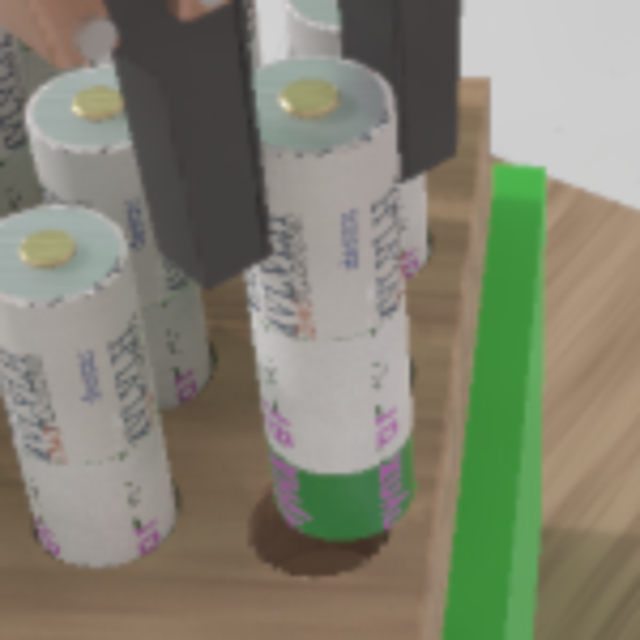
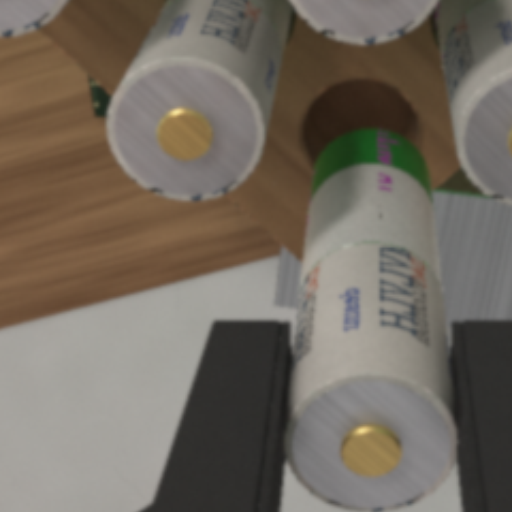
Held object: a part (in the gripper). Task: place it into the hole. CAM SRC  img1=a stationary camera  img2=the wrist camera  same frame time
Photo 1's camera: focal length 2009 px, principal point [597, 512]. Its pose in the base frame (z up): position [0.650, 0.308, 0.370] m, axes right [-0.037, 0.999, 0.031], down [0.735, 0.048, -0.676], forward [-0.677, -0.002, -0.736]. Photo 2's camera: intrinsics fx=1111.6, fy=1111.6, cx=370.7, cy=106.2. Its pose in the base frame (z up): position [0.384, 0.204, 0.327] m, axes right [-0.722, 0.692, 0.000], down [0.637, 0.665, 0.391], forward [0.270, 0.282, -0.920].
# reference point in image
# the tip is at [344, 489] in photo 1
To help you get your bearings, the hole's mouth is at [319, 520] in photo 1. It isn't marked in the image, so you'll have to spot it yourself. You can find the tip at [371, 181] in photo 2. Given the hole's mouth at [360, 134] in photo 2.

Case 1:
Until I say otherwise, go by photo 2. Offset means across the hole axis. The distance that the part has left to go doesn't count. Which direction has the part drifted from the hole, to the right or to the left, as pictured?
It has drifted to the right.
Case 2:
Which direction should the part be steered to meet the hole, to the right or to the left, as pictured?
It should be steered to the left.
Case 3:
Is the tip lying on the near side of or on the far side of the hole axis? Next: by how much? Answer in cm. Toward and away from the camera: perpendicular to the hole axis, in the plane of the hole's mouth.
far side, 0.48 cm
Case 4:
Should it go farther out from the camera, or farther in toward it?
Farther in toward the camera, 4.8 mm.
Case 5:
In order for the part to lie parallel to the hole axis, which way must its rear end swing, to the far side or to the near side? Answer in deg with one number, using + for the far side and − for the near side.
0
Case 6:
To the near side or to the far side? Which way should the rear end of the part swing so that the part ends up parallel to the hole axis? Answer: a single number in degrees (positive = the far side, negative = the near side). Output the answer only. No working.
0
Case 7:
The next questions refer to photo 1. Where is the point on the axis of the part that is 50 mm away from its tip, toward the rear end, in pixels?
[321, 228]
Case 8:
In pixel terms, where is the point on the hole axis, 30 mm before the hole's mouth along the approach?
[304, 379]
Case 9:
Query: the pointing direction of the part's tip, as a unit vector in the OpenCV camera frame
[-0.03, 0.68, 0.74]
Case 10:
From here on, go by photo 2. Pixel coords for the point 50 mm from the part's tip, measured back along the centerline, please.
[371, 348]
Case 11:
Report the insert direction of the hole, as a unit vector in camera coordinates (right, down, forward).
[0.00, -0.39, 0.92]
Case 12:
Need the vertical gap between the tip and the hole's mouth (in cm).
0.94 cm
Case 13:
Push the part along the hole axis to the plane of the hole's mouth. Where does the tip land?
[371, 158]
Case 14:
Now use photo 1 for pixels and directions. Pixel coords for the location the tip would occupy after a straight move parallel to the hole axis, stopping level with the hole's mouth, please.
[348, 531]
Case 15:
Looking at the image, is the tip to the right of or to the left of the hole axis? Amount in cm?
right, 0.43 cm
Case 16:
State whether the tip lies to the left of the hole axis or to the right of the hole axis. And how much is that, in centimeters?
right, 0.43 cm
